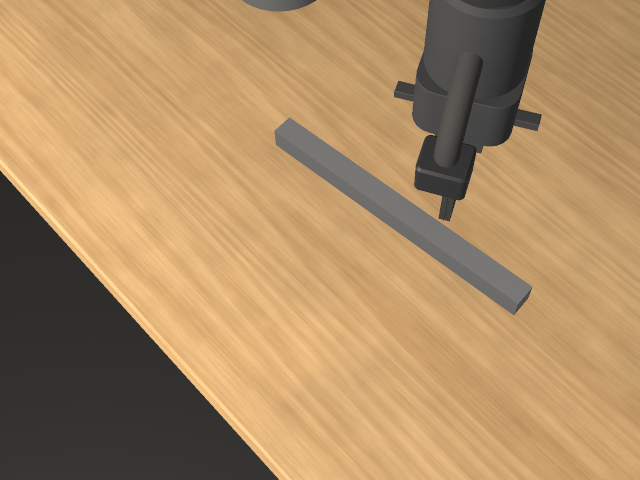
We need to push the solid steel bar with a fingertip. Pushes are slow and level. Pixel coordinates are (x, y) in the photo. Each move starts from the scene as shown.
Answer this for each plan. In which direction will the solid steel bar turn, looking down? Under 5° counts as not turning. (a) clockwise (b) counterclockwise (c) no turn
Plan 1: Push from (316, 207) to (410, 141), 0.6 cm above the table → a
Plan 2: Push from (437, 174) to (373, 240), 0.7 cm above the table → a
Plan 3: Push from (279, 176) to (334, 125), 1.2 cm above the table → a
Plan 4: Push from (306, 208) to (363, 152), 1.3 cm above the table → a
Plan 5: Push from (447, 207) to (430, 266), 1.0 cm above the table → a
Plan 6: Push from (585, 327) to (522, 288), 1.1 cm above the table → c
